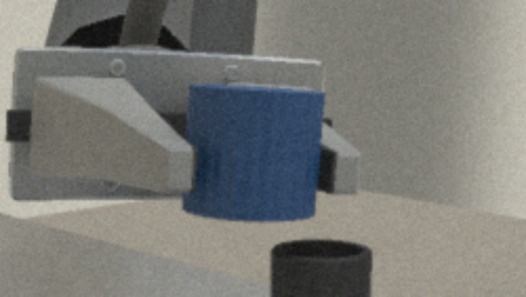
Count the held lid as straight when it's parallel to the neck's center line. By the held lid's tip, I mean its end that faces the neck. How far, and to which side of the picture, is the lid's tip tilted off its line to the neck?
2.2° to the left
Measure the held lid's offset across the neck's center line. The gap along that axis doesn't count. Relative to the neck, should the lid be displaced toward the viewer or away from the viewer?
Away from the viewer
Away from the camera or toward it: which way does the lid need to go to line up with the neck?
away
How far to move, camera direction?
3.7 mm away from the camera.
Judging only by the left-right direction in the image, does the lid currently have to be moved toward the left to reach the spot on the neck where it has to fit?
No
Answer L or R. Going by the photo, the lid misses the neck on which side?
L
